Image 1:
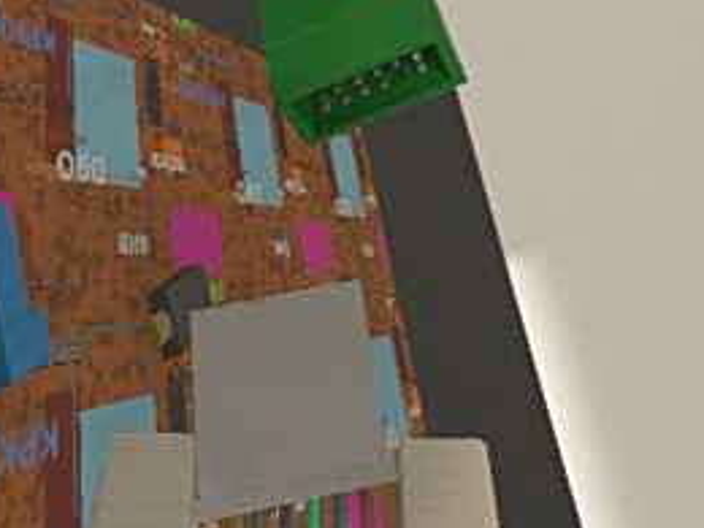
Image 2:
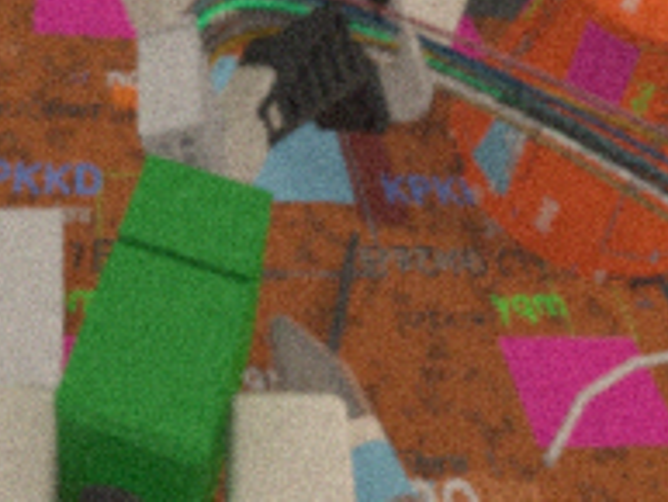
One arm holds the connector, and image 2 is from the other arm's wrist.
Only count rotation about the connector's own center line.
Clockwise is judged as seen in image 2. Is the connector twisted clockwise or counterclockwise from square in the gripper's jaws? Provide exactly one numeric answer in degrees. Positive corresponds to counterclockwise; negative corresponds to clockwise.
-4
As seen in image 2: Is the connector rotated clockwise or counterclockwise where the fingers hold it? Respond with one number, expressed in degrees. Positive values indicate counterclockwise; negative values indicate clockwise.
-4
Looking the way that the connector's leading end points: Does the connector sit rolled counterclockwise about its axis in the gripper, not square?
Yes
